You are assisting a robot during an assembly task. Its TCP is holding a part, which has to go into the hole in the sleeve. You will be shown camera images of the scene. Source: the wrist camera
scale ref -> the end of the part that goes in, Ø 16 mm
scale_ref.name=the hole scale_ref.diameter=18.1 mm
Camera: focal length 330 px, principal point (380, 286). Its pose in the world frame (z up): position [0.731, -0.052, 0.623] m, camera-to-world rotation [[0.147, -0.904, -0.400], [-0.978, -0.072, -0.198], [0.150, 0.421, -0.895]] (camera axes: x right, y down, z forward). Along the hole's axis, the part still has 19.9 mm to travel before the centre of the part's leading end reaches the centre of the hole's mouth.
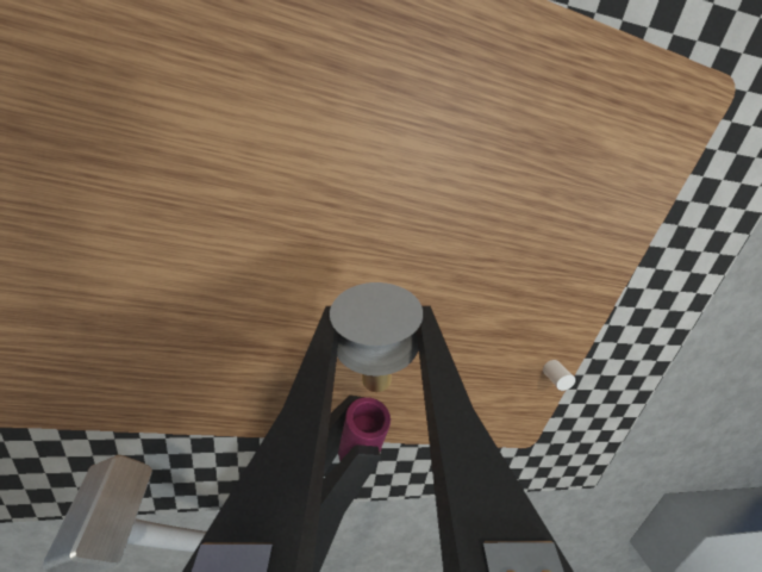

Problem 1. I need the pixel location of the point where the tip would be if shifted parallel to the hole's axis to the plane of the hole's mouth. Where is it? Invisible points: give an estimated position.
(370, 400)
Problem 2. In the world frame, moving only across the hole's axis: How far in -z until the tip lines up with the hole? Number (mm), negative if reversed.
-9.9
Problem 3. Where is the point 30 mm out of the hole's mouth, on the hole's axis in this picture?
(378, 385)
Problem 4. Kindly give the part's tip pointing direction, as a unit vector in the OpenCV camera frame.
[-0.01, 0.79, 0.61]
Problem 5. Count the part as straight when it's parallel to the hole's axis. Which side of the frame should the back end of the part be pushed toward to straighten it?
Right
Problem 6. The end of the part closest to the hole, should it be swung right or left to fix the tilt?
It should be swung left.
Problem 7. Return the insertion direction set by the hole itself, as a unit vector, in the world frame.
[-0.97, 0.00, -0.24]
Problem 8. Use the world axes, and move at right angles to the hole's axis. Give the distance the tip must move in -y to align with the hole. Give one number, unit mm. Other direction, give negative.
-2.1
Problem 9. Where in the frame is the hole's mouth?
(368, 416)
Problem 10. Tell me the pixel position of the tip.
(376, 380)
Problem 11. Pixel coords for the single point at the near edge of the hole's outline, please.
(364, 431)
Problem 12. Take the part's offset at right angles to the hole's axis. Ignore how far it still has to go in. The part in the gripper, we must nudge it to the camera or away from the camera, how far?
To the camera, 10.3 mm.
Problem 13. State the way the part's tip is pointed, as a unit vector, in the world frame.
[-0.96, -0.17, -0.22]
